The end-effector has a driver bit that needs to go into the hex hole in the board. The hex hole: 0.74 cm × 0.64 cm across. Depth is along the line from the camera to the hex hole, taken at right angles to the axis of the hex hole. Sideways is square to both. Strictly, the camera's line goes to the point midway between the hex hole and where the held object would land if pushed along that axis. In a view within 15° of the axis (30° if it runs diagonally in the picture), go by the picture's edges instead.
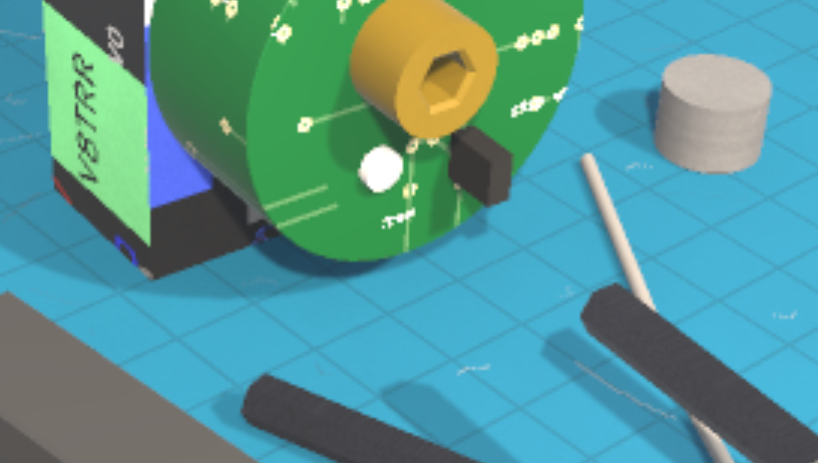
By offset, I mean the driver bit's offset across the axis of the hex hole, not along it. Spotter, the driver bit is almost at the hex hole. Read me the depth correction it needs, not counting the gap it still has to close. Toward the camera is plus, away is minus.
+9.7 mm
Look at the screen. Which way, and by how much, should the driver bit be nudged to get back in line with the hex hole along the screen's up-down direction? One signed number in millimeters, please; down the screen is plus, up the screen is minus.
-10.1 mm
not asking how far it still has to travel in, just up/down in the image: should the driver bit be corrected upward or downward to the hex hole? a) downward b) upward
b
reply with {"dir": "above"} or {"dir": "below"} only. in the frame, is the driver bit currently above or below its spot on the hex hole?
{"dir": "below"}
